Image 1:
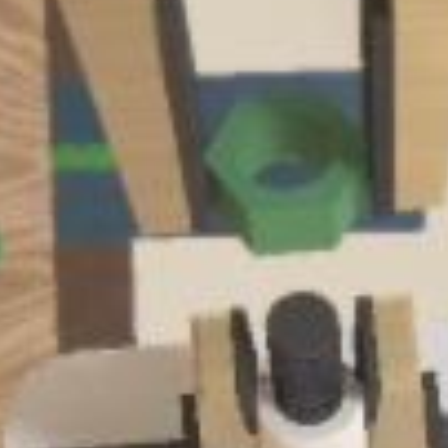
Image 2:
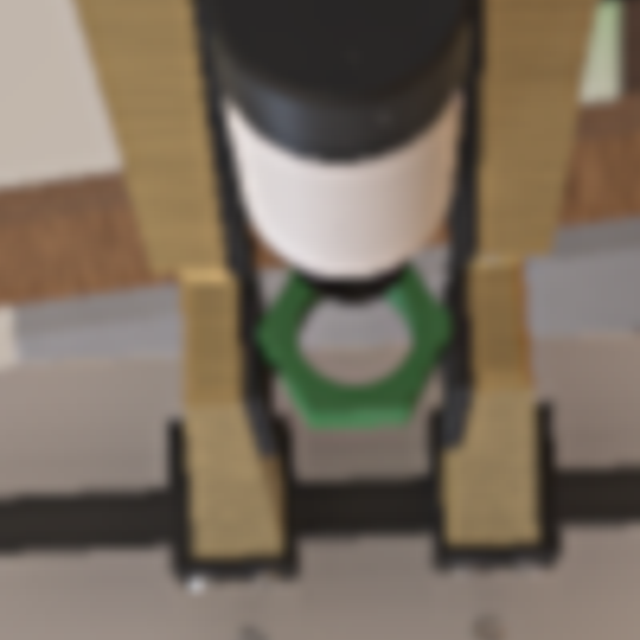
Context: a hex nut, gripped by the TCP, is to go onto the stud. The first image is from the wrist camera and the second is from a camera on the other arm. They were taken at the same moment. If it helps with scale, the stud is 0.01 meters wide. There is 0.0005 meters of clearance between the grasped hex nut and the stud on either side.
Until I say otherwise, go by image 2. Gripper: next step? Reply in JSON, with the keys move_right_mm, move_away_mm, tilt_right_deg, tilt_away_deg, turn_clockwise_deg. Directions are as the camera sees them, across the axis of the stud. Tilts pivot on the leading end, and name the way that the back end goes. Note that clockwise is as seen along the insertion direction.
{"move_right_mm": 0.0, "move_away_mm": 0.0, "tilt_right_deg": 0, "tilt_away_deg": 0, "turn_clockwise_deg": 0}
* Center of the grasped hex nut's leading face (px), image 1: [290, 197]
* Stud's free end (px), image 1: [302, 320]
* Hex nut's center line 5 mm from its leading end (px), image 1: [288, 169]
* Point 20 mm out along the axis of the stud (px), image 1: [293, 228]
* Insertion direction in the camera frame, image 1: [0.07, 0.56, 0.83]
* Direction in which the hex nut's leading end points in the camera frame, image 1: [0.07, 0.56, 0.83]
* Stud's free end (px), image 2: [351, 251]
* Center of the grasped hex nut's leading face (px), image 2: [354, 327]
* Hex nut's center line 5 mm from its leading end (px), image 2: [355, 339]
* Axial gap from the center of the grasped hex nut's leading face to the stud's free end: 26.0 mm
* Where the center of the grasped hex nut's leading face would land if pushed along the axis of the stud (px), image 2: [351, 251]
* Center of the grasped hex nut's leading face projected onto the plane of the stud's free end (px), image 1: [302, 320]
